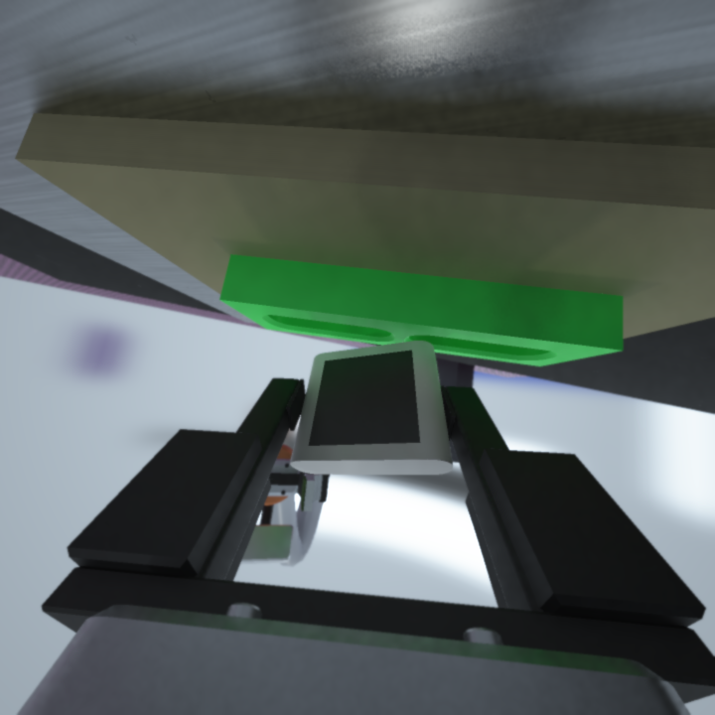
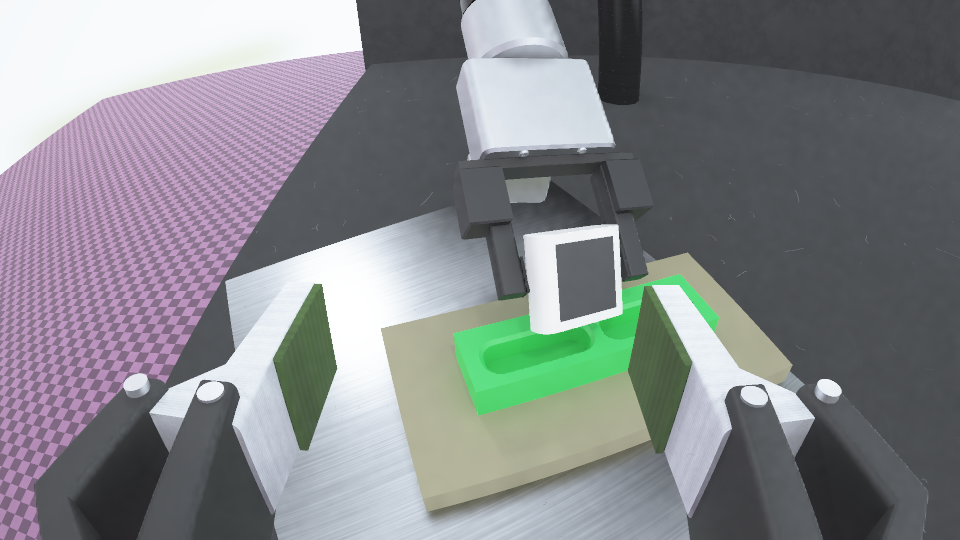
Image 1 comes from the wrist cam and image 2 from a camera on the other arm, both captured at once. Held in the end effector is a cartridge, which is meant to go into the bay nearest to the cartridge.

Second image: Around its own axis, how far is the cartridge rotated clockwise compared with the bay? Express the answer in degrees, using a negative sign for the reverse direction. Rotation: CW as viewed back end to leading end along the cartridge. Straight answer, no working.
-15
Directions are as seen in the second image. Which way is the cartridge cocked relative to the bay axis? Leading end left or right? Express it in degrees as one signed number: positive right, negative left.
7
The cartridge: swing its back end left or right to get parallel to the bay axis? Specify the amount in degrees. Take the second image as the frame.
7° right
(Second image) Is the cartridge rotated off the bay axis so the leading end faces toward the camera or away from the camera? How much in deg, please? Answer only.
29° toward
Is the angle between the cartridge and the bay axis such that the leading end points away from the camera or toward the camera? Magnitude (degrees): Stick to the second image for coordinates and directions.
29° toward
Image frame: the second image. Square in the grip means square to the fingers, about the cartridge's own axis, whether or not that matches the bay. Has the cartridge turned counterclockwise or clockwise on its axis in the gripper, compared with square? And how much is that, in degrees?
15° counterclockwise
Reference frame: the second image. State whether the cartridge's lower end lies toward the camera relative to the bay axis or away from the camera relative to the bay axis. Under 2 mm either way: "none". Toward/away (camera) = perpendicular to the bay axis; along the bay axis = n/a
away
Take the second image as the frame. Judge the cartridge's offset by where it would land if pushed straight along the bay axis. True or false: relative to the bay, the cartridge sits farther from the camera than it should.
True
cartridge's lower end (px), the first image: (371, 359)
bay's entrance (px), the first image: (328, 329)
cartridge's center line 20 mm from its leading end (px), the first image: (370, 396)
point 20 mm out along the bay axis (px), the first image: (321, 370)
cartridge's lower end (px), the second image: (578, 321)
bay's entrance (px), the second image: (538, 345)
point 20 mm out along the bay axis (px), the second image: (539, 318)
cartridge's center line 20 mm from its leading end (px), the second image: (576, 283)
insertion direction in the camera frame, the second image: [0.05, 0.78, 0.62]
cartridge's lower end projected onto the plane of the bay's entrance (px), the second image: (577, 336)
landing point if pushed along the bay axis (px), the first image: (375, 335)
